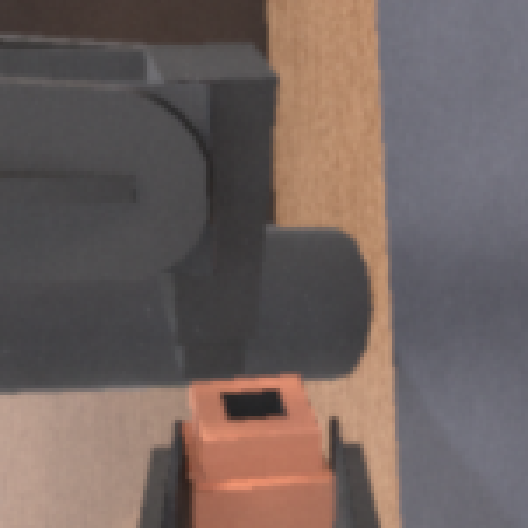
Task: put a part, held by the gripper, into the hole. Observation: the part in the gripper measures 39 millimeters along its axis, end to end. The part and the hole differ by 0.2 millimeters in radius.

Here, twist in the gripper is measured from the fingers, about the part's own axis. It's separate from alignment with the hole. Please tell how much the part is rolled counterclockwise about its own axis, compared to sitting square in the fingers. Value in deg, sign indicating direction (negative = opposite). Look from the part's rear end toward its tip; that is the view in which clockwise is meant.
22

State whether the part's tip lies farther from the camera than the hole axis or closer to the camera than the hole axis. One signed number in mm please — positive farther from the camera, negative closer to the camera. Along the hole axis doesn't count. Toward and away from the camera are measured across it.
-5.3

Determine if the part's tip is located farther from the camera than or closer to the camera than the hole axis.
closer

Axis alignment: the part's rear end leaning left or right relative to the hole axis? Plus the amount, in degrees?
2 deg right

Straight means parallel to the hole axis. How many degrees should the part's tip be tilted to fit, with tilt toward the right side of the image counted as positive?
2°

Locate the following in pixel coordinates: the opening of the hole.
[253, 404]

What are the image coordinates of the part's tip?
[208, 362]

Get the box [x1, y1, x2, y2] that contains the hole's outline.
[219, 387, 289, 422]

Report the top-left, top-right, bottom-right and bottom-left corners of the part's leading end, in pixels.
[173, 350], [232, 344], [245, 374], [183, 380]

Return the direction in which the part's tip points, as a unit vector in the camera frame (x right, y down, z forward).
[-0.03, 0.90, 0.44]

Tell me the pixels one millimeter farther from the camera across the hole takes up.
3.6

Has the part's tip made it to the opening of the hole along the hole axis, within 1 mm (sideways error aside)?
no

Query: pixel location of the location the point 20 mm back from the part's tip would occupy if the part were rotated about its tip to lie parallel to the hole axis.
[204, 215]

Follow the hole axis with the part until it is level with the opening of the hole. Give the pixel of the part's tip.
[210, 424]
